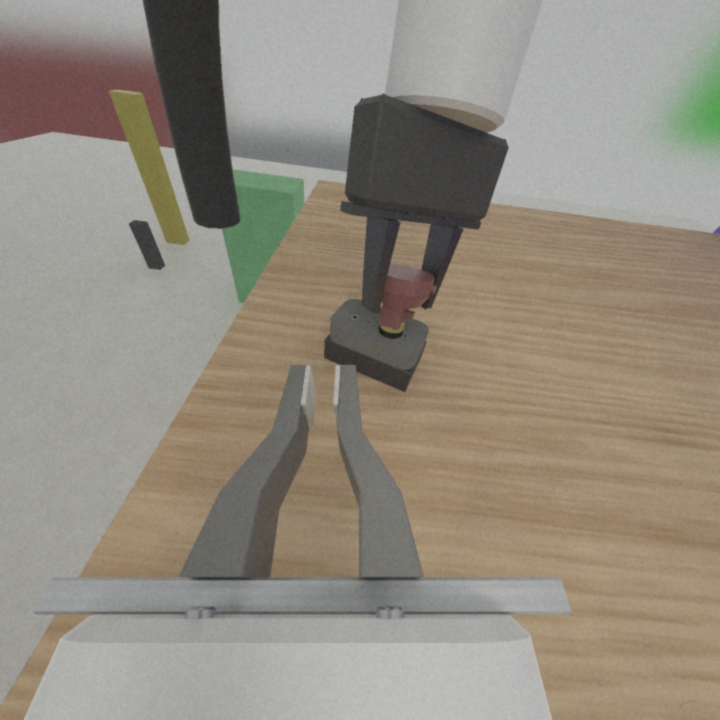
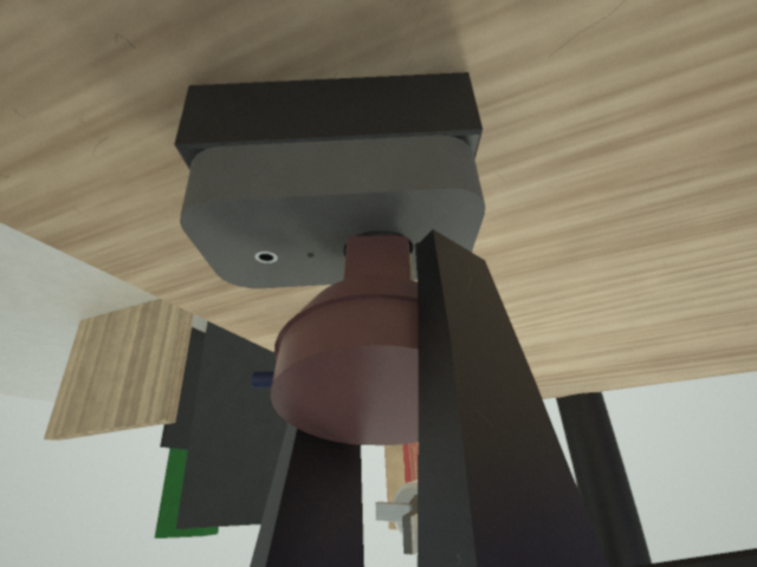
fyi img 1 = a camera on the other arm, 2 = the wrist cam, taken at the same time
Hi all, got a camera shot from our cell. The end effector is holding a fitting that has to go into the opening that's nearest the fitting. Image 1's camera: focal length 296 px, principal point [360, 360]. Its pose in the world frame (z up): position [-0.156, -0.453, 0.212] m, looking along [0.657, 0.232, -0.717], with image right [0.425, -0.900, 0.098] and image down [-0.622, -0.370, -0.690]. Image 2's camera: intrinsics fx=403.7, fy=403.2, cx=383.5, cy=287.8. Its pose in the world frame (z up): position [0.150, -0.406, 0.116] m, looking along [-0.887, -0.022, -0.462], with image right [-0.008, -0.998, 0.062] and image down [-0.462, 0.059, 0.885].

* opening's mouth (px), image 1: [390, 330]
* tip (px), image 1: [391, 328]
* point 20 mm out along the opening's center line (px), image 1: [394, 312]
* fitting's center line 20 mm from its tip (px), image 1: [396, 306]
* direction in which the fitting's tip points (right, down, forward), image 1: [-0.15, 0.85, 0.51]
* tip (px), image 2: [379, 258]
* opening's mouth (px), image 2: [378, 250]
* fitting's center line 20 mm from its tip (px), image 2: [378, 307]
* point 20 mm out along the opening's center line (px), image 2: [382, 308]
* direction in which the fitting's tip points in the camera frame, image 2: [0.00, -0.74, 0.68]
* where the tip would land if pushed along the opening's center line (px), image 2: [378, 251]
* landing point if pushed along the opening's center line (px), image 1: [390, 330]

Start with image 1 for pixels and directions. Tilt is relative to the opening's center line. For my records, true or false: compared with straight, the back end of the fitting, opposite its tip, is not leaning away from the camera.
False

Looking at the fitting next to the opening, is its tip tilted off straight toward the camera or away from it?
Its tip is tilted off toward the camera.

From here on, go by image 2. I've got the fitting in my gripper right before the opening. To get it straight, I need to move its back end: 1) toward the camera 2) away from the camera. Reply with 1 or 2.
2
